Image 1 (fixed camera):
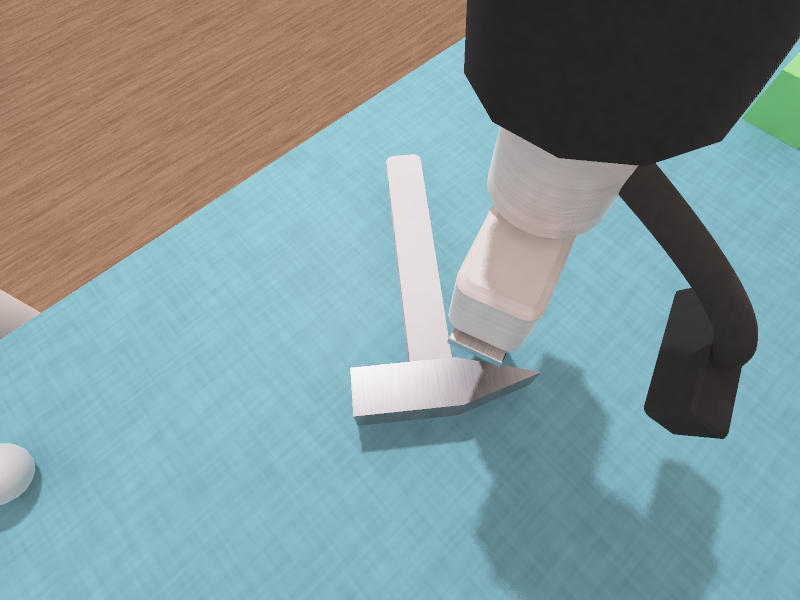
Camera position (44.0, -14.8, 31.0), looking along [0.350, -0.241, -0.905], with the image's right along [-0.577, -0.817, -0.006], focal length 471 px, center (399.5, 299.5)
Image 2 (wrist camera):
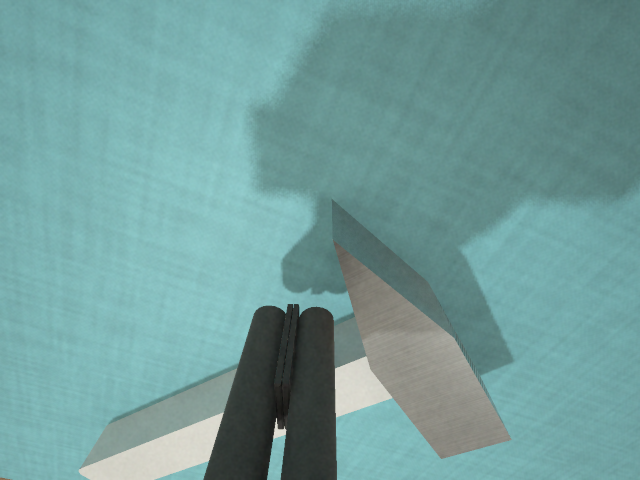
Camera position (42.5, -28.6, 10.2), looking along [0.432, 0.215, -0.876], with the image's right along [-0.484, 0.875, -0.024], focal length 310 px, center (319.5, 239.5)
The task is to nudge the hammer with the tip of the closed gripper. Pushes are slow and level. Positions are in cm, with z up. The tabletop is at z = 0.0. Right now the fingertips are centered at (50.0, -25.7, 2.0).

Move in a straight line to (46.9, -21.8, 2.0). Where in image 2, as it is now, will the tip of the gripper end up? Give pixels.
(436, 308)

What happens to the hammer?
It slides, and turns clockwise by about 35° (seen from above).

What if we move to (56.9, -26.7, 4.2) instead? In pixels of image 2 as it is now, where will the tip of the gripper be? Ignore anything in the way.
(184, 470)
